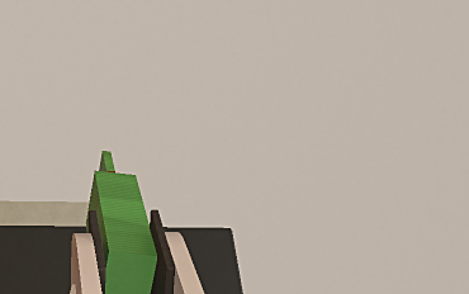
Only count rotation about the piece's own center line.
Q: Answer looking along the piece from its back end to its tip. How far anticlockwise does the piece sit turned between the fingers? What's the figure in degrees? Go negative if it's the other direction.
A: -7.2
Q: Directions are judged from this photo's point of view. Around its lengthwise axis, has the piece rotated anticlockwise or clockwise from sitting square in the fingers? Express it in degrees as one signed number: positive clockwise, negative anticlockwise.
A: +7.2
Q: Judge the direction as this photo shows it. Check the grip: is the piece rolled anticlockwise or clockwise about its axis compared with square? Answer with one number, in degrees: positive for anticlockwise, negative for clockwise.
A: -7.2
